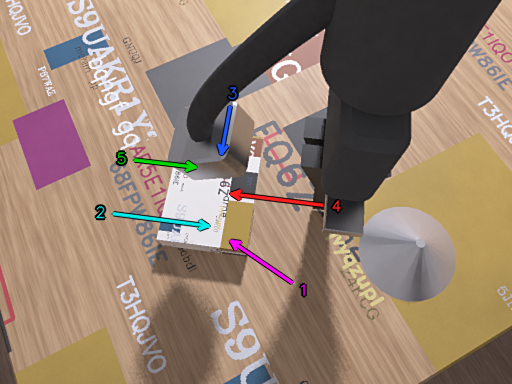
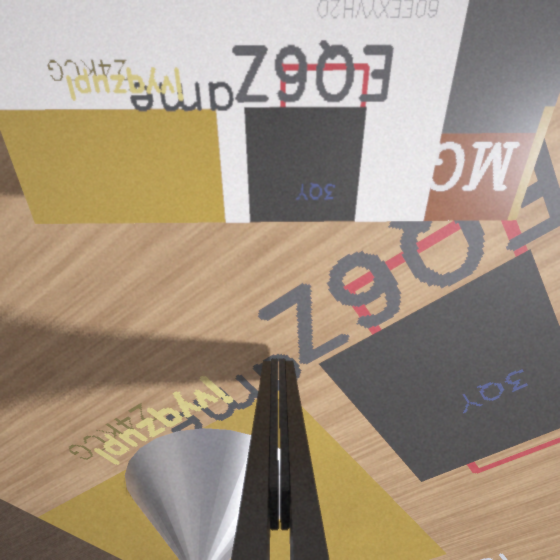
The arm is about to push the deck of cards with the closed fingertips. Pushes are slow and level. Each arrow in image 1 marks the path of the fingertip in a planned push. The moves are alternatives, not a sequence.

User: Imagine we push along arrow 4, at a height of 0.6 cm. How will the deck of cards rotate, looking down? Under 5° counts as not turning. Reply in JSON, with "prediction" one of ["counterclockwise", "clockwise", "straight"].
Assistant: {"prediction": "straight"}

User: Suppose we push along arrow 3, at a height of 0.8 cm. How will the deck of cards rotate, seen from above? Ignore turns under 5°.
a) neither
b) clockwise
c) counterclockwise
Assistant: a
